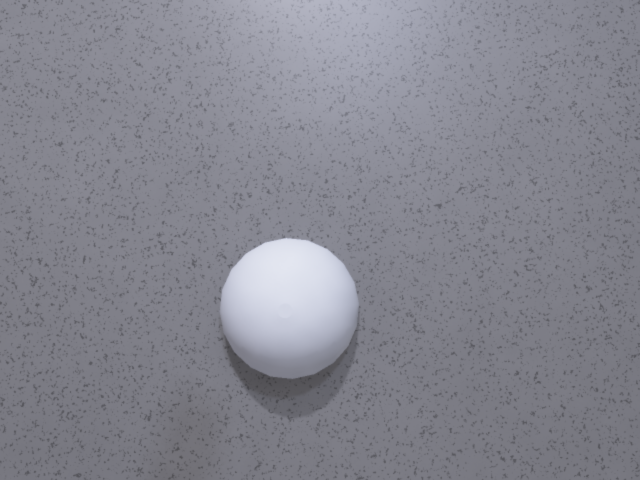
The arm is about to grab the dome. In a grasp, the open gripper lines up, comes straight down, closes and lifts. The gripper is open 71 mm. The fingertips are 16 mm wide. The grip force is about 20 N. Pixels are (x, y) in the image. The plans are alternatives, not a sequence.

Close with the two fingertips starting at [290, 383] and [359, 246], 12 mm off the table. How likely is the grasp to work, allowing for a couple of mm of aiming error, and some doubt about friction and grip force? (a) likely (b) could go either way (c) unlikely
b

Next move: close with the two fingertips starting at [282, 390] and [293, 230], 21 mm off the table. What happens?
It slips out of the fingers as they lift.
